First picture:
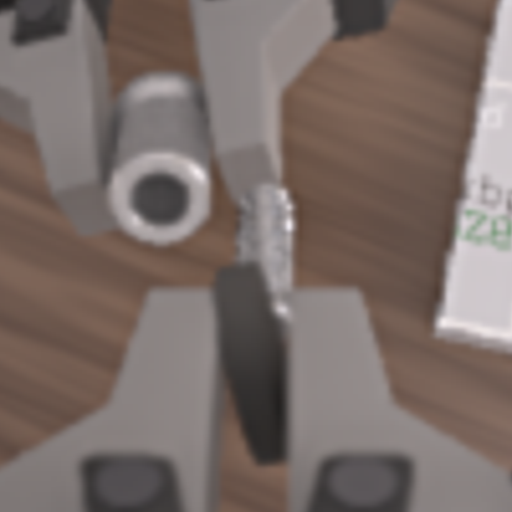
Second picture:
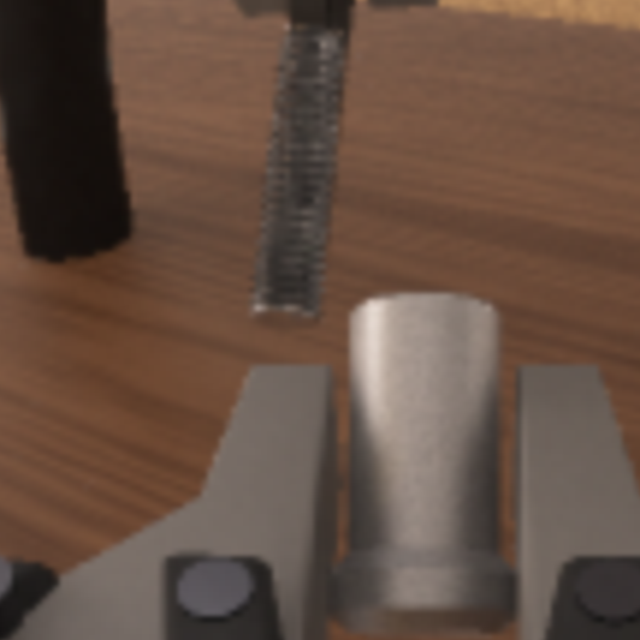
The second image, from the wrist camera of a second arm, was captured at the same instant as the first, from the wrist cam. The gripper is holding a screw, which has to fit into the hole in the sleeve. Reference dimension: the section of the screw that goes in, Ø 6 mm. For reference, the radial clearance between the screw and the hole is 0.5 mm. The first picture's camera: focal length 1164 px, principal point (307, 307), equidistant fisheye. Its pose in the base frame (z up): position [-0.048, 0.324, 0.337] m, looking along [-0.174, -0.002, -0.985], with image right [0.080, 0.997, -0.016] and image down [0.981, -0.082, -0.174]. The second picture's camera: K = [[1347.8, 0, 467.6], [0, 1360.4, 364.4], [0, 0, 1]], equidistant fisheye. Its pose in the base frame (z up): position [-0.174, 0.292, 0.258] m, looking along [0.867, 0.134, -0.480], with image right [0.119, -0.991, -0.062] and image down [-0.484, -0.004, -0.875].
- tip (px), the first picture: (264, 207)
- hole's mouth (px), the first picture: (160, 200)
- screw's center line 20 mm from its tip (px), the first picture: (260, 301)
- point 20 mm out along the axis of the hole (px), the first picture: (153, 293)
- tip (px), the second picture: (285, 320)
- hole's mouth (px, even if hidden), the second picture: (425, 312)
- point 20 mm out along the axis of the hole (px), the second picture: (428, 71)
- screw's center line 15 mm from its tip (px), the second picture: (303, 142)
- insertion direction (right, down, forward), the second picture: [0.00, 0.97, -0.23]
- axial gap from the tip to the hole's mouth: 0 mm
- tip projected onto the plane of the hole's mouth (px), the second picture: (285, 324)
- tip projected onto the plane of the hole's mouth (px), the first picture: (264, 206)
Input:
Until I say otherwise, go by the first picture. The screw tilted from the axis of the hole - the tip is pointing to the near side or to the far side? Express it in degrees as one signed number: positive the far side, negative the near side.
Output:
-0.3
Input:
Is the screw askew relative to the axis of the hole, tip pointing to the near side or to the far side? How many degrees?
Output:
0.3° to the near side
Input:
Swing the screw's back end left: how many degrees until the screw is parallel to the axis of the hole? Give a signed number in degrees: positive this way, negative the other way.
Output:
-3.6
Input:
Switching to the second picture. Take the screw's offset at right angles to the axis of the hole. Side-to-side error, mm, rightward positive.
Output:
-11 mm
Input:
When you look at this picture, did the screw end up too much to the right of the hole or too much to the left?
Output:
left
